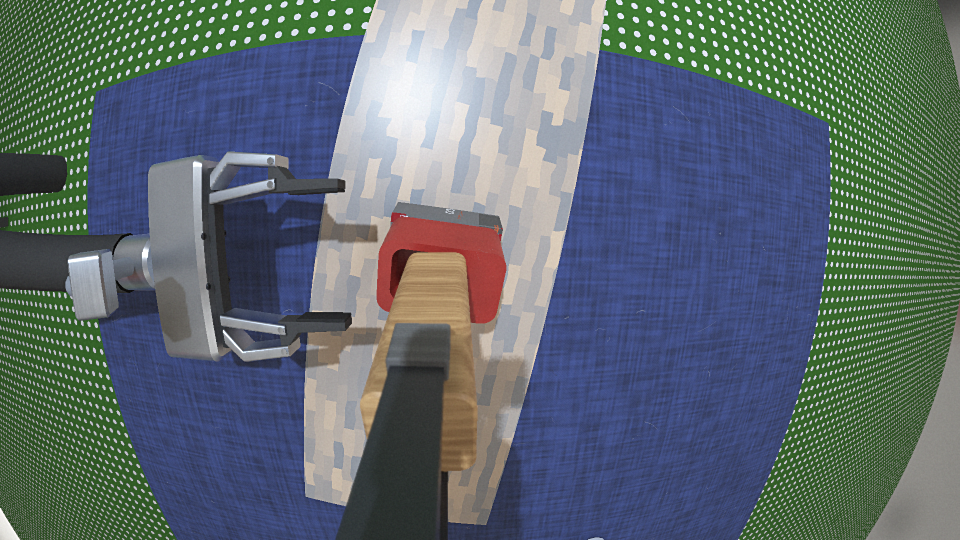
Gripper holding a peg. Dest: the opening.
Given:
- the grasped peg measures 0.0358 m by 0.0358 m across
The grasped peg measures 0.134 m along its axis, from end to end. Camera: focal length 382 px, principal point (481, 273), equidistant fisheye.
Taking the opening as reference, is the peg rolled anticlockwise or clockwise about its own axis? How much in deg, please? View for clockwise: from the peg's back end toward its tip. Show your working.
Across its tip, its midline runs from (410, 279) to (463, 279)
Matched to the opening, that would run from (410, 275) to (463, 282)
So it's rolled about 8° anticlockwise
Answer: 8° anticlockwise
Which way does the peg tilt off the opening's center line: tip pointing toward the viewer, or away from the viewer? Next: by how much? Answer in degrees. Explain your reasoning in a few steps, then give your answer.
If it were straight, the peg would be seen about 28° from end-on
It's seen about 22° from end-on
Its back end leans 28 - 22 = 6° toward the viewer, so its tip points away from the viewer
Answer: 6° away
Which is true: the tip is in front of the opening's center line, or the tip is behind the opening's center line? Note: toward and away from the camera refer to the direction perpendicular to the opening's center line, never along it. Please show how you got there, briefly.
Tip at (437, 279), opening at (419, 278)
Gap along the axis ≈ 12.3 mm
Pushed straight in, it lands at (438, 270)
Its miss has a component of 10.3 px toward the viewer
Scale that way ≈ 1.36 px/mm
Offset = 10.3 / 1.36 = 7.6 mm
Answer: In front
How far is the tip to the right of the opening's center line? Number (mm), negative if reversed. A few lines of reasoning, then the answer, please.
Tip at (437, 279), opening at (419, 278)
Gap along the axis ≈ 12.3 mm
Pushed straight in, it lands at (438, 270)
Its miss has a component of 17.3 px to the right
Scale that way ≈ 1.52 px/mm
Offset = 17.3 / 1.52 = 11.4 mm
Answer: 11.4
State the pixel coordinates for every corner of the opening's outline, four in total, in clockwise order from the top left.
(392, 247), (452, 255), (444, 306), (389, 299)
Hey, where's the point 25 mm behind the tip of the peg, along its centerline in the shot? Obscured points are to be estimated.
(435, 296)
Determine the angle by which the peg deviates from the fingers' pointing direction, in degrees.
6
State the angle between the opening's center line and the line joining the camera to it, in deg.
28
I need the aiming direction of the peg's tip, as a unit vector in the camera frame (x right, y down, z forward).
[-0.06, -0.36, 0.93]
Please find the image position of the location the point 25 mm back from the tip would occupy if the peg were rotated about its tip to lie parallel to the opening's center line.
(434, 299)
